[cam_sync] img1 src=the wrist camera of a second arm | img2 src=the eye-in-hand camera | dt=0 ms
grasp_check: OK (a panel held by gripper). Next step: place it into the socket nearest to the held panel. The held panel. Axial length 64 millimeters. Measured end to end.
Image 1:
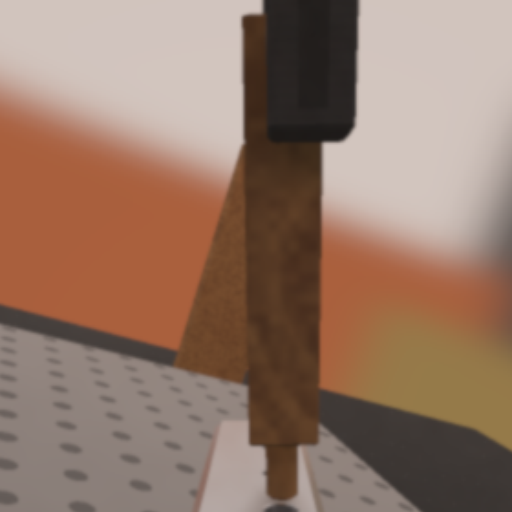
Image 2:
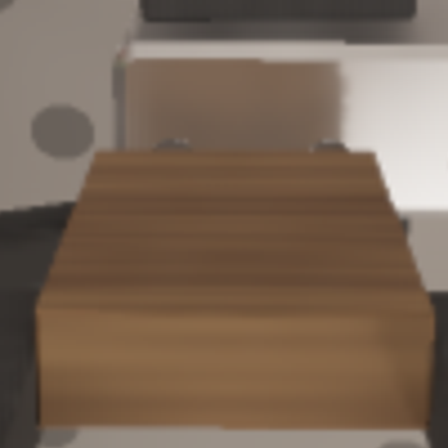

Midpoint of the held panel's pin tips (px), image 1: [279, 476]
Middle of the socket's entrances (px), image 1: [279, 489]
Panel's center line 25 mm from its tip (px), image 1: [279, 329]
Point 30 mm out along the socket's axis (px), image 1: [280, 315]
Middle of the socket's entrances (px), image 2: [250, 162]
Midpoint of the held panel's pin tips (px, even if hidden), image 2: [235, 169]
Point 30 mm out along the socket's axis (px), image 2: [253, 238]
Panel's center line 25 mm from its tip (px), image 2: [234, 229]
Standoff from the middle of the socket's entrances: 3.0 mm
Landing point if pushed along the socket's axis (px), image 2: [235, 163]
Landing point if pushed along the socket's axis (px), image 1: [279, 493]
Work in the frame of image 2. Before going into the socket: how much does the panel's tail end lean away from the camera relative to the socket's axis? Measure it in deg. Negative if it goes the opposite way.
-1
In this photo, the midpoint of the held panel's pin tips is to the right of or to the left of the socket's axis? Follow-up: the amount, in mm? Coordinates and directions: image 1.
0.1 mm right
